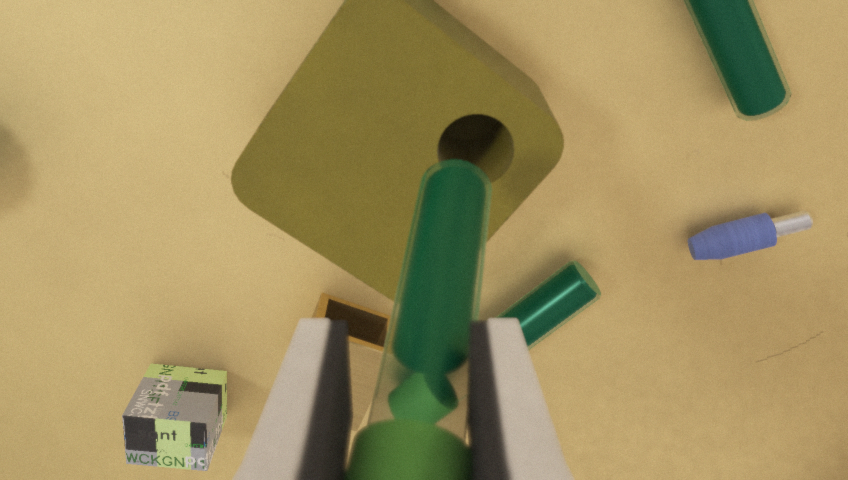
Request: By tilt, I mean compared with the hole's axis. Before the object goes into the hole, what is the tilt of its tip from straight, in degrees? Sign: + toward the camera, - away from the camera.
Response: +15°

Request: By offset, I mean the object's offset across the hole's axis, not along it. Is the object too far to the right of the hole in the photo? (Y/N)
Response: N

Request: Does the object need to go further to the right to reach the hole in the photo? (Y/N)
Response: Y

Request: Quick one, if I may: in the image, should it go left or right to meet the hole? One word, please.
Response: right

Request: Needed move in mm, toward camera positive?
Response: -3.6 mm

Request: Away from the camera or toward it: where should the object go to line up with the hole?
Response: Away from it

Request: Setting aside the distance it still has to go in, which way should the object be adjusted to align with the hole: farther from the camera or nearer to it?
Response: Farther

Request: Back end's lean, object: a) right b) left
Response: b

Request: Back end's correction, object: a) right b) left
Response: a
